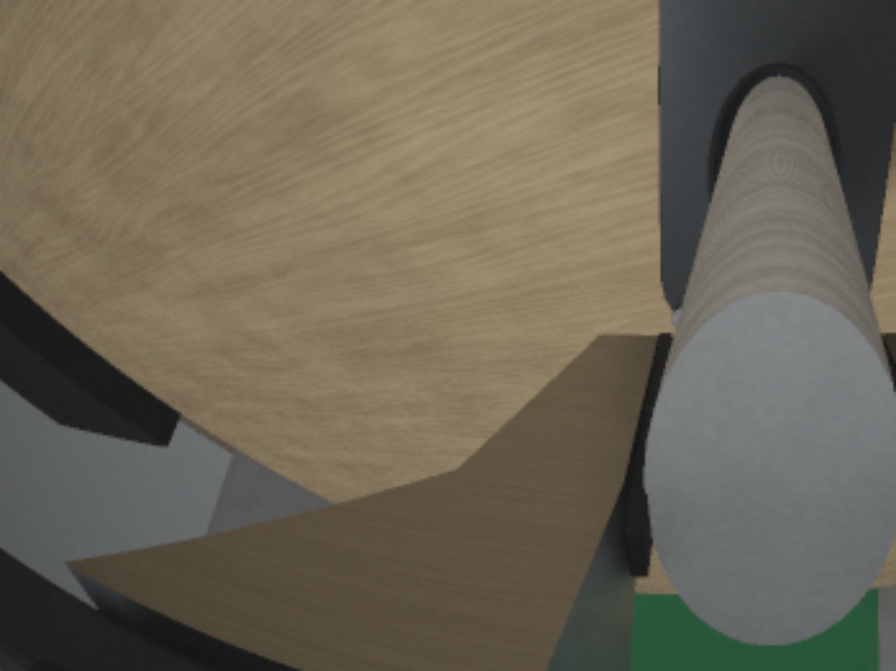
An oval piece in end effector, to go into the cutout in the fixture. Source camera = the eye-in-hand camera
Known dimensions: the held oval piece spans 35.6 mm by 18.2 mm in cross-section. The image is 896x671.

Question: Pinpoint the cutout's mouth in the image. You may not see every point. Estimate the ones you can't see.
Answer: [774, 173]
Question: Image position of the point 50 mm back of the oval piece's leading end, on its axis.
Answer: [776, 320]
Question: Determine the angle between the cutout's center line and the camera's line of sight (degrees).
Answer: 25 degrees
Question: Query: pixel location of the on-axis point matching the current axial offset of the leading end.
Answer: [774, 183]
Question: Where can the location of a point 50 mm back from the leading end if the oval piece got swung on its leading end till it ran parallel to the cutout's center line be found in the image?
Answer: [779, 372]
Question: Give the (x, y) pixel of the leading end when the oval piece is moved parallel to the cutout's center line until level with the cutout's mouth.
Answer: [777, 167]
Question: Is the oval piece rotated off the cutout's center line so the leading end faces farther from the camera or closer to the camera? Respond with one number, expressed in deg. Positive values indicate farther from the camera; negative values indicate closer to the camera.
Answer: 8
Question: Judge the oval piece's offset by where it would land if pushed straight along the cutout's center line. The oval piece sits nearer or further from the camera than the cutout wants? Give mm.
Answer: Nearer, 1.2 mm.
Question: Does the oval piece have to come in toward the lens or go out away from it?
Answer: out
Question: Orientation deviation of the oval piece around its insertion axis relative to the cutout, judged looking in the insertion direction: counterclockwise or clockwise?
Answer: counterclockwise
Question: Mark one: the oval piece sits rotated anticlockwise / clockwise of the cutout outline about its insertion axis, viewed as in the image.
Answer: anticlockwise
